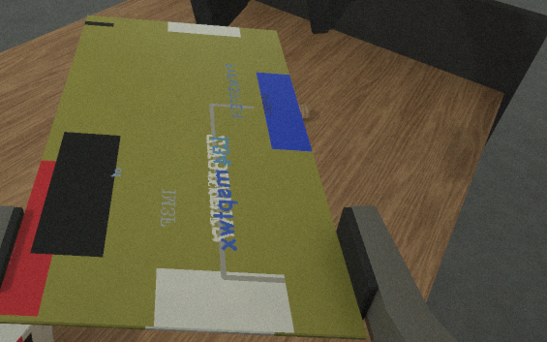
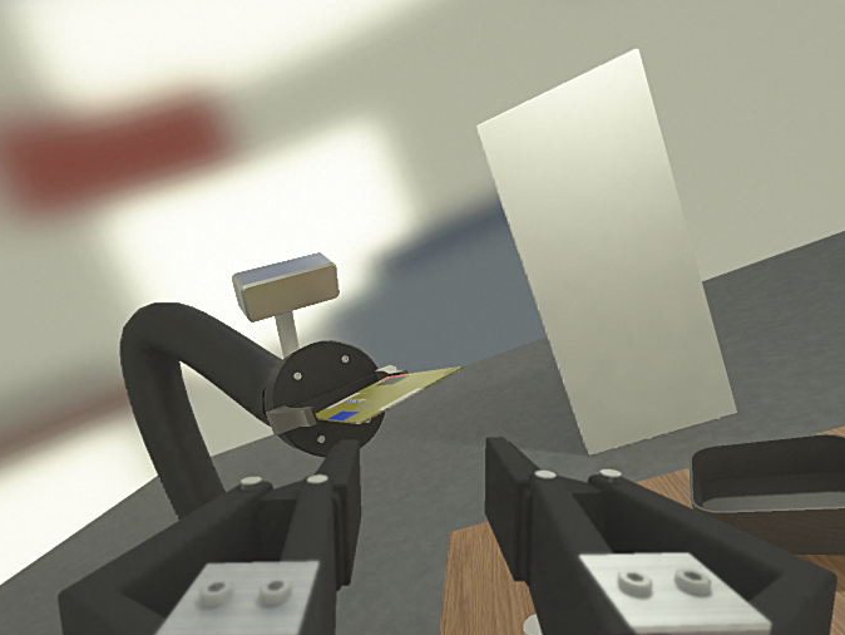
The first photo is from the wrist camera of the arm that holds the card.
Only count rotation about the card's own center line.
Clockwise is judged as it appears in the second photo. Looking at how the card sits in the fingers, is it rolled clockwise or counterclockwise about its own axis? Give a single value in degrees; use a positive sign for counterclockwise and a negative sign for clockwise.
5
